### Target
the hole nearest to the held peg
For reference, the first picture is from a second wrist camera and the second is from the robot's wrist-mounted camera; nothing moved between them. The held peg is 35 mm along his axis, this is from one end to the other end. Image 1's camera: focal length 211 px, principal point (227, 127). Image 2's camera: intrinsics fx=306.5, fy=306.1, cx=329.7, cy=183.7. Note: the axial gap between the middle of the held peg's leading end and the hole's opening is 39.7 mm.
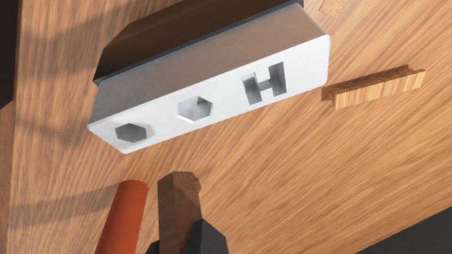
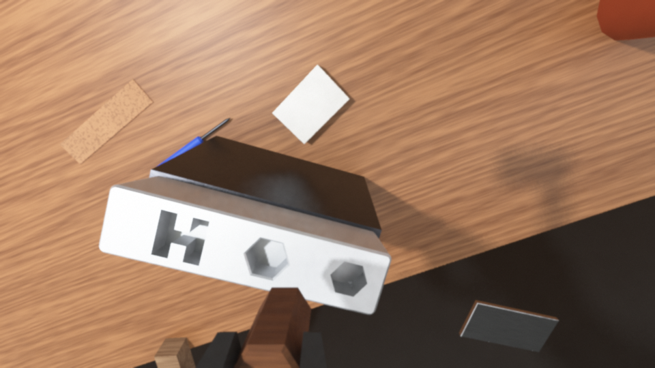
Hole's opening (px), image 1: (195, 110)
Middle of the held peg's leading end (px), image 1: (177, 179)
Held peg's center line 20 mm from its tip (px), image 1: (181, 222)
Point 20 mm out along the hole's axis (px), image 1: (198, 137)
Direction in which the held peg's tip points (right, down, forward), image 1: [-0.24, -0.74, 0.63]
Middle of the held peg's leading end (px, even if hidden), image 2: (285, 306)
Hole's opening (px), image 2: (266, 259)
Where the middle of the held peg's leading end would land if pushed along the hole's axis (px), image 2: (292, 264)
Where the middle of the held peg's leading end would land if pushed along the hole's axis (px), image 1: (175, 118)
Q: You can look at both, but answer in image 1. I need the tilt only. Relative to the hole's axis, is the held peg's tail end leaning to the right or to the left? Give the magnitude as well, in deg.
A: 3° right
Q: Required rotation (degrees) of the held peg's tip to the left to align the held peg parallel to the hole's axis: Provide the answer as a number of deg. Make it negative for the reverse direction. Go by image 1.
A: -3
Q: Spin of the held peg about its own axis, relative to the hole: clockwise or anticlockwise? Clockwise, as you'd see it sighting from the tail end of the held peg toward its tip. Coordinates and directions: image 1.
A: Anticlockwise
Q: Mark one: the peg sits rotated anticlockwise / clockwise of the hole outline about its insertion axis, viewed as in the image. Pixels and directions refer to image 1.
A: anticlockwise
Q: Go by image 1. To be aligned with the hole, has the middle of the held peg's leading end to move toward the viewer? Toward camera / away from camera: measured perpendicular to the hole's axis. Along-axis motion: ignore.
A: Yes
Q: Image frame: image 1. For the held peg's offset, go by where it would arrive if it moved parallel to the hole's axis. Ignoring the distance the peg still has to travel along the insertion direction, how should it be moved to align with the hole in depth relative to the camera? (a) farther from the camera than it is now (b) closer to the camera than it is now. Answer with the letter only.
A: b
